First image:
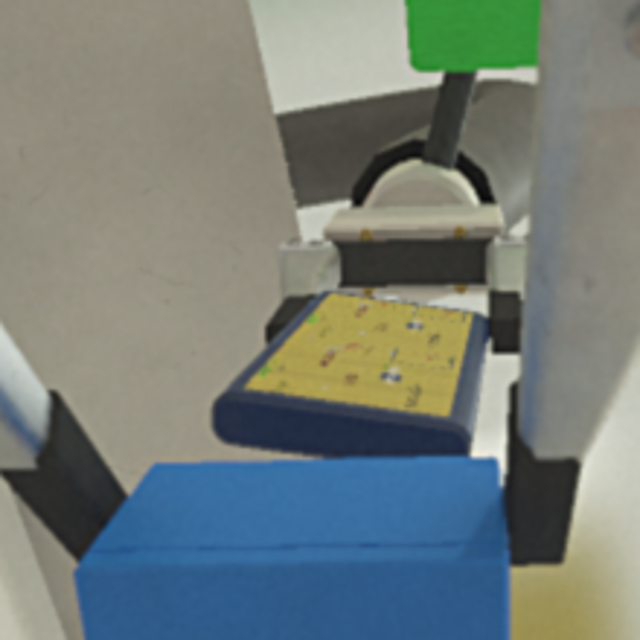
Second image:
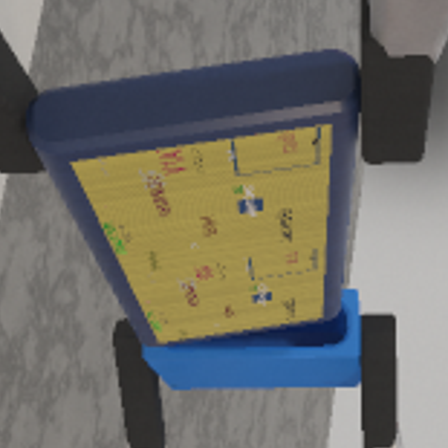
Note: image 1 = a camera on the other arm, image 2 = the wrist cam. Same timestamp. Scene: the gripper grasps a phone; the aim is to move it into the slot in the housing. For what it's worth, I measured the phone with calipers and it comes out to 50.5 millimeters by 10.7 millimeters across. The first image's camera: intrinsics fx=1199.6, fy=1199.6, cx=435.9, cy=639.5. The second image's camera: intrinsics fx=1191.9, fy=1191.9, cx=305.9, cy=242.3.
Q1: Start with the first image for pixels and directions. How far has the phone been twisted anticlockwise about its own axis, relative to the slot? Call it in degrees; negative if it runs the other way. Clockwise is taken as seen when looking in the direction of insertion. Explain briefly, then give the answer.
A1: Across its tip, its midline runs from (215, 418) to (464, 453)
Matched to the slot, that would run from (216, 437) to (465, 435)
So it's rolled about 9° anticlockwise
Answer: 9
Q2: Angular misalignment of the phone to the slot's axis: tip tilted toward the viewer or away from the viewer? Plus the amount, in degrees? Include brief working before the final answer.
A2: Tip at (340, 436)
50 mm back along its center line: (371, 377)
If it were straight, that would be at (360, 371)
The difference has a component of 1.9 px away from the viewer
At about 4.32 px/mm, that's 1.9 / 4.32 = 0.4 mm
Its rear end leans asin(0.4 / 50) = 0° that way
Answer: 0 degrees
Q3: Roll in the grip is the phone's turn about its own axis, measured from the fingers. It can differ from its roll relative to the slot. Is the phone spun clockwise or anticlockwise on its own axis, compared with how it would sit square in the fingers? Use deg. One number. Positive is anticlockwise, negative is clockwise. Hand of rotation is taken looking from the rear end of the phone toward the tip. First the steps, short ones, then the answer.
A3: Across its tip, its midline runs from (215, 418) to (464, 453)
Square in the fingers, that would run from (216, 437) to (465, 435)
So it's rolled about 9° anticlockwise
Answer: 9
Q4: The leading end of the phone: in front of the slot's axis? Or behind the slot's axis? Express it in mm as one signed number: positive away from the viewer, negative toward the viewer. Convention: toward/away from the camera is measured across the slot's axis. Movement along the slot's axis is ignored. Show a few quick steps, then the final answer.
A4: The first image: tip at (340, 436), slot at (328, 512)
The second image: tip at (238, 314), slot at (251, 324)
Let g be the gap along the axis, d the offset away from the first image's camera, and s the offset to the right in the first image
s ≈ -1.8 mm
In the first image it looks 14.5 mm out along the axis: 0.36 g - 0.93 d - 0.01 s = 14.5
In the second image it looks 3.3 mm out along the axis: 0.25 g + 0.97 d - 0.03 s = 3.3
Solving: g = 29.3 mm, d = -4.2 mm
Answer: -4.2
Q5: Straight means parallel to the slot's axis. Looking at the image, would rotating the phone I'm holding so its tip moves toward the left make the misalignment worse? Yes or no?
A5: Yes
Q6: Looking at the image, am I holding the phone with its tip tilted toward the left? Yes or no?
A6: Yes
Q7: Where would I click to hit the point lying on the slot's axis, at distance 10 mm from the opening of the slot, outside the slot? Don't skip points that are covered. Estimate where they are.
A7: (333, 492)
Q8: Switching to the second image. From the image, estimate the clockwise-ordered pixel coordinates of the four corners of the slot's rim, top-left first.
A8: (156, 304), (346, 300), (347, 344), (155, 348)
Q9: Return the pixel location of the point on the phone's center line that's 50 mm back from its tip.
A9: (225, 251)
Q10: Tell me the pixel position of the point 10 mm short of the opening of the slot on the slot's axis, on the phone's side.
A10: (247, 315)
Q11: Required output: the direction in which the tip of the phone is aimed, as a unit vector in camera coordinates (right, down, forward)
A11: [0.00, 0.32, 0.95]
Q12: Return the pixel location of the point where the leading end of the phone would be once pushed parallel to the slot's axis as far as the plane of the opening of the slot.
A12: (249, 340)
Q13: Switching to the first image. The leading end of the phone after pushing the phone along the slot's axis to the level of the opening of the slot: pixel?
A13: (324, 486)
